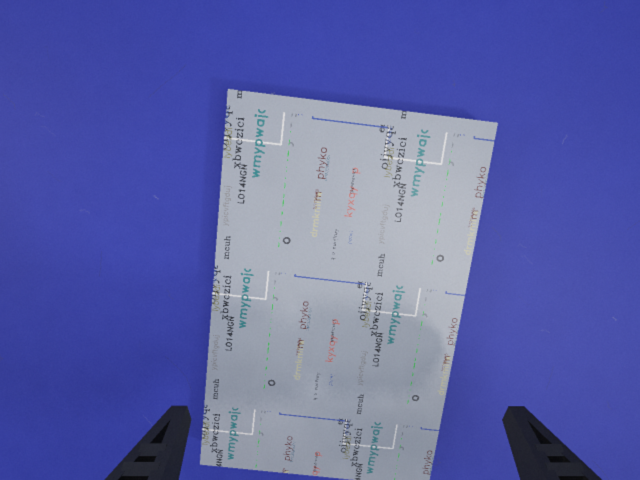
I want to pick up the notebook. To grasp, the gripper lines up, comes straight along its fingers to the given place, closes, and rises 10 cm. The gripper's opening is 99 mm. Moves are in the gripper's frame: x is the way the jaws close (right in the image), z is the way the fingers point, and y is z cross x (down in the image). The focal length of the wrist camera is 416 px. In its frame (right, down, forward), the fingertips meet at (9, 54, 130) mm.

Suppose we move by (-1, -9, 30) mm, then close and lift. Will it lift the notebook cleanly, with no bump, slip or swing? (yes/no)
no

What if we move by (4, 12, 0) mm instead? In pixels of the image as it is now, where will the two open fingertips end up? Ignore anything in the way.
(209, 432) and (509, 432)

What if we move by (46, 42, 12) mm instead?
(332, 446) and (580, 446)

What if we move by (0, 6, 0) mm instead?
(192, 423) and (499, 423)

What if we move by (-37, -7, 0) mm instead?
(62, 398) and (390, 399)
